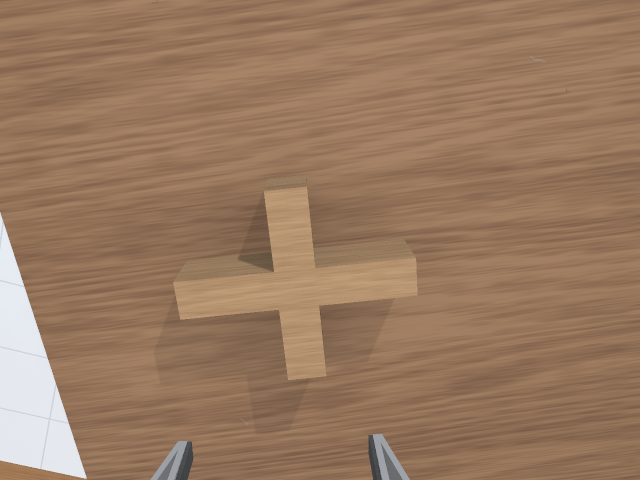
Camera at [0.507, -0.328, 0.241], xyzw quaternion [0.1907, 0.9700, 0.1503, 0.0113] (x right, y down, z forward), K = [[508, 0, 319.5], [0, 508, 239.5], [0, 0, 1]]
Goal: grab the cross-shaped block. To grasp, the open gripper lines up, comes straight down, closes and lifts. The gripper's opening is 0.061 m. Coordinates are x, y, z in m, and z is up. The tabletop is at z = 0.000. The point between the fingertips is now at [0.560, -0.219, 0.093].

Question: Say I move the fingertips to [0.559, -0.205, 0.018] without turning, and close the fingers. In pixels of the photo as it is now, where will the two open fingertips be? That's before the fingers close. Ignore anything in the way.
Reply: [236, 365] and [359, 361]

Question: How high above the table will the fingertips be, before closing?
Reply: 0.018 m

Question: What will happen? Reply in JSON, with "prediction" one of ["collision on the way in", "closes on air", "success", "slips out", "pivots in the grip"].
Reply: {"prediction": "success"}
